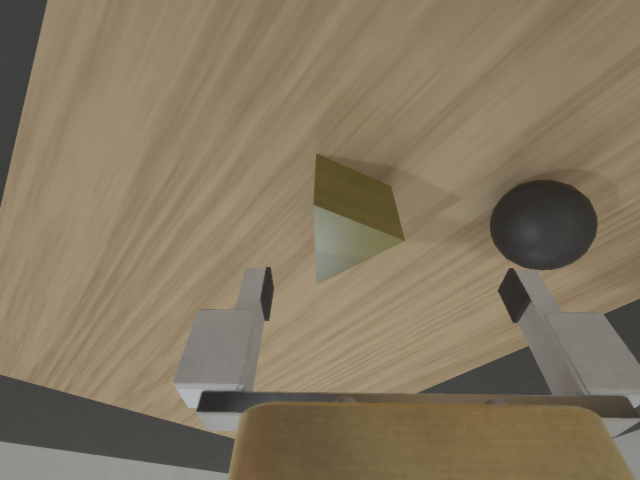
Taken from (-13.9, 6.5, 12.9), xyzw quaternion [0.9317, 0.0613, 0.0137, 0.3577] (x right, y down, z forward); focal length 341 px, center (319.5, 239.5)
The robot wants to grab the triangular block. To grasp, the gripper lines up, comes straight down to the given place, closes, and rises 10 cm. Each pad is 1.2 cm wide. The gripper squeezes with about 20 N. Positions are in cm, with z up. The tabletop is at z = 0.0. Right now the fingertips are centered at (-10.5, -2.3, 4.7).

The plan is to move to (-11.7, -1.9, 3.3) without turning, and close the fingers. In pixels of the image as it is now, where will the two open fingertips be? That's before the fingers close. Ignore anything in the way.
(245, 238) and (463, 239)

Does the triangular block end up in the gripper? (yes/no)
yes

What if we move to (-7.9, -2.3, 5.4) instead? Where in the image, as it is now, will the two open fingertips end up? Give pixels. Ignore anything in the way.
(343, 300) and (582, 302)

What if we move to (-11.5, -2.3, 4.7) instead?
(245, 275) and (476, 276)
